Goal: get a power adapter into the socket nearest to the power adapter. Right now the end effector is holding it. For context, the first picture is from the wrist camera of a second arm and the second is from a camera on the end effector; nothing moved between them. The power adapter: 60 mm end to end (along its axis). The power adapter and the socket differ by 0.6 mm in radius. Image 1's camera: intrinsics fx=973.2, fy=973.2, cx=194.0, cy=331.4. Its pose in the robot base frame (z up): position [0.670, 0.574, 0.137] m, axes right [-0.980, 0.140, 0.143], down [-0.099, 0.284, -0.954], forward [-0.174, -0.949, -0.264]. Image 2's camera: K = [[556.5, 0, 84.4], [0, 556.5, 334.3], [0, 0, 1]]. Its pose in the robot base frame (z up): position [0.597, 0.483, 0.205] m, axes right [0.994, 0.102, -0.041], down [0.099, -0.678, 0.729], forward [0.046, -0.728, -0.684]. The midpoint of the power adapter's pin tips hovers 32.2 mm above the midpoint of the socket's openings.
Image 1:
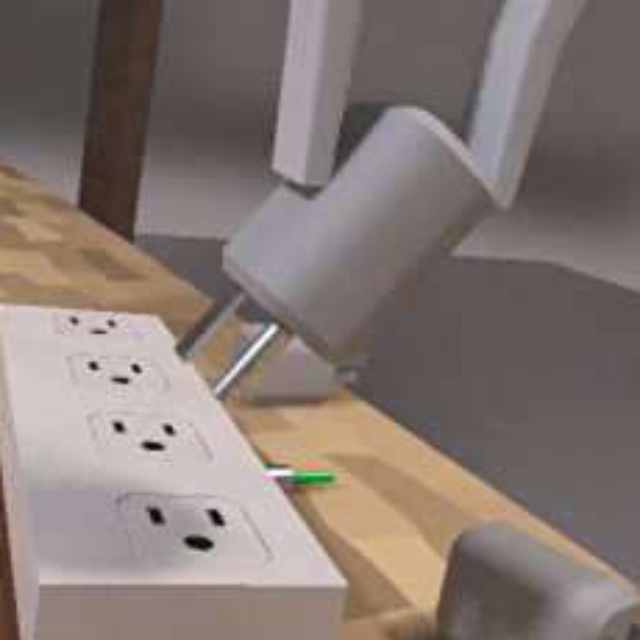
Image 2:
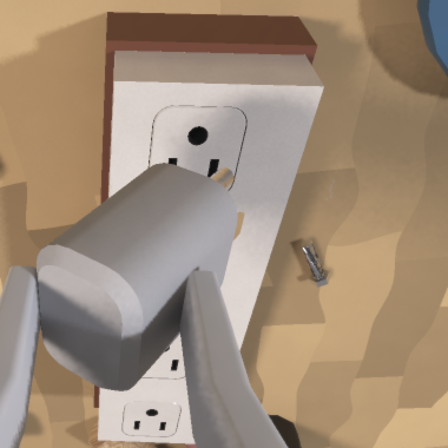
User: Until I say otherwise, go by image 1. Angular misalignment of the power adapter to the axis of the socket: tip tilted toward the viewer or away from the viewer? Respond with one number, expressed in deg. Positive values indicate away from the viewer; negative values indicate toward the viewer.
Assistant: -12
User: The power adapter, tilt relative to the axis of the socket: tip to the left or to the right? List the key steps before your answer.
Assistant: Tip at (209, 386)
50 mm back along its center line: (394, 182)
If it were straight, that would be at (252, 112)
The difference has a component of 155.5 px to the right
At about 5.7 px/mm, that's 155.5 / 5.7 = 27.3 mm
Its rear end leans asin(27.3 / 50) = 33° that way, so its tip points to the left
Final answer: Left
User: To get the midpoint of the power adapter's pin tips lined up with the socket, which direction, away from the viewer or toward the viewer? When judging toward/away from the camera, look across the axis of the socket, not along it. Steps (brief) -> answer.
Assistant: Image 1: tip at (209, 386), socket at (191, 528)
Image 2: tip at (221, 196), socket at (194, 154)
Let g be the gap along the axis, d the offset away from image 1's camera, and s the offset to the right in image 1
s ≈ -0.9 mm
In image 1 it looks 25.8 mm out along the axis: 0.89 g + 0.45 d = 25.8
In image 2 it looks 4.6 mm across the axis (right is positive): -0.58 d - 0.82 s = 4.6
Solving: g = 32.4 mm, d = -6.7 mm
Final answer: Away
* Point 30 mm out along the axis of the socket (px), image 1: (214, 387)
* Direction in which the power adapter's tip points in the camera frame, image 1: [-0.67, 0.74, 0.07]
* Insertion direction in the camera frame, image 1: [-0.14, 0.95, 0.26]
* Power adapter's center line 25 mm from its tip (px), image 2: (170, 244)
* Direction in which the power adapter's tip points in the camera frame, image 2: [0.60, -0.58, 0.55]
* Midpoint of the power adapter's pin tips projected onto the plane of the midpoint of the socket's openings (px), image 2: (207, 135)
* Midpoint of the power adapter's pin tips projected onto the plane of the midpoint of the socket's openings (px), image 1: (184, 543)
